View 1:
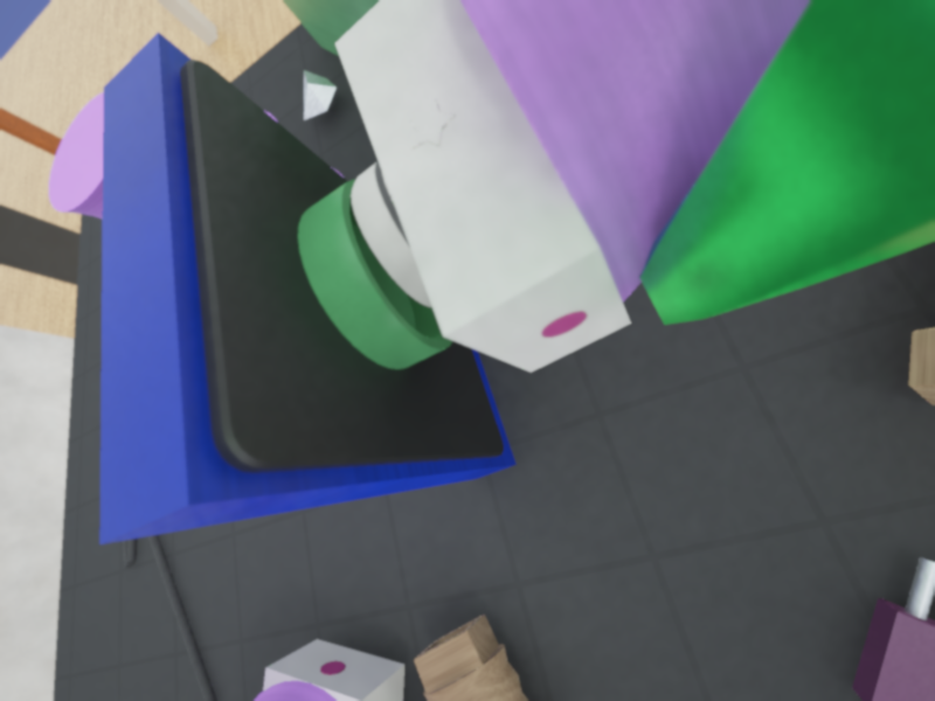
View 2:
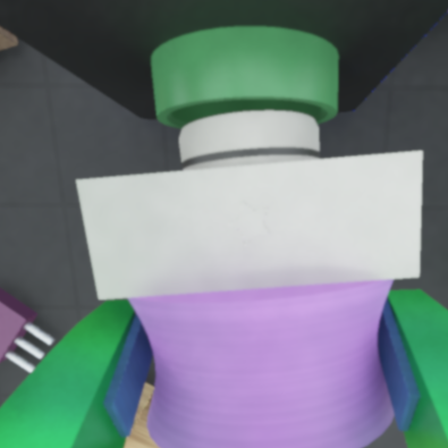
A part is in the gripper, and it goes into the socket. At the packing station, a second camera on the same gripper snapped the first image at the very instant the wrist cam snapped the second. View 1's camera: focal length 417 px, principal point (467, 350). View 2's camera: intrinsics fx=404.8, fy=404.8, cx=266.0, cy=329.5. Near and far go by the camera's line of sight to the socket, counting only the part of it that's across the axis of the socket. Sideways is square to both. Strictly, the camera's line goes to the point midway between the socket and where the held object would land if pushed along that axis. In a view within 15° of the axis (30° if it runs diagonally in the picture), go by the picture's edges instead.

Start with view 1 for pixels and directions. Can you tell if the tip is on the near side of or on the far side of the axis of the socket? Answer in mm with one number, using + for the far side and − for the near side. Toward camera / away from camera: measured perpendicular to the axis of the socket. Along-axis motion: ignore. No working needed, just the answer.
-4.4

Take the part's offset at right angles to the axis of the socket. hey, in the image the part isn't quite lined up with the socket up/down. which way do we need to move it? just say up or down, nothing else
down

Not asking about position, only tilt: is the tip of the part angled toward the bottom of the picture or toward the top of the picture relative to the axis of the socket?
down

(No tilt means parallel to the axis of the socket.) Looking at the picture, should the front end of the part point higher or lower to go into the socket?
higher
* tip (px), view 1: (402, 246)
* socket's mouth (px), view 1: (406, 265)
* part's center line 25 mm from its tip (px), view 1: (515, 169)
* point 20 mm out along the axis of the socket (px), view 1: (491, 216)
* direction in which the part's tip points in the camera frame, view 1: [-0.83, 0.45, 0.33]
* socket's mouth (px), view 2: (247, 118)
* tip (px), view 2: (248, 128)
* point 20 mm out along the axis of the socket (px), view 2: (251, 215)
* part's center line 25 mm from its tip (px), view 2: (258, 253)
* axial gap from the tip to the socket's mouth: 2.8 mm
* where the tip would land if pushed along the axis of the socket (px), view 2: (247, 112)
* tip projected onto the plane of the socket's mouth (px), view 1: (390, 253)

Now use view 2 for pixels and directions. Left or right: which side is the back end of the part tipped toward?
Right

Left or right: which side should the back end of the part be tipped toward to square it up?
Left

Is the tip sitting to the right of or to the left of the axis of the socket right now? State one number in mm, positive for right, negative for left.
0.1
